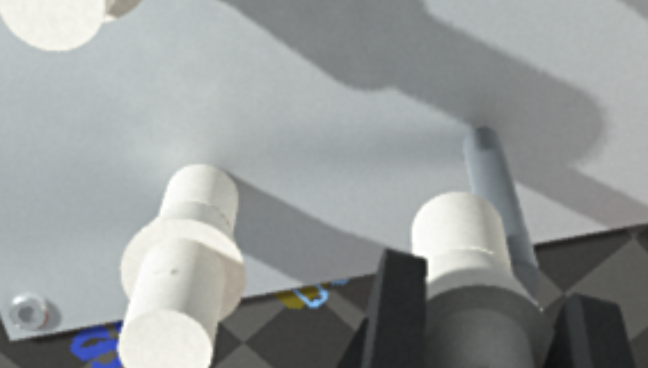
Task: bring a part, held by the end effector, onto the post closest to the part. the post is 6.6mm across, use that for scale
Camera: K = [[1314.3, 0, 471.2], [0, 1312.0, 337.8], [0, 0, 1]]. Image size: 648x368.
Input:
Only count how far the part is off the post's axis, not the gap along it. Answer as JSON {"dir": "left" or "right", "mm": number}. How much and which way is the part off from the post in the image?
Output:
{"dir": "left", "mm": 6.3}

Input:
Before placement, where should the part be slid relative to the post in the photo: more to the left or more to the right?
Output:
It should be slid more to the right.

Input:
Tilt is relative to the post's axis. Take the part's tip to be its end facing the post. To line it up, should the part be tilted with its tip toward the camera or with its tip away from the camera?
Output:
Tilt it 2.8° with its tip away from the camera.

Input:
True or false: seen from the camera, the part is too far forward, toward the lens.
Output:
True
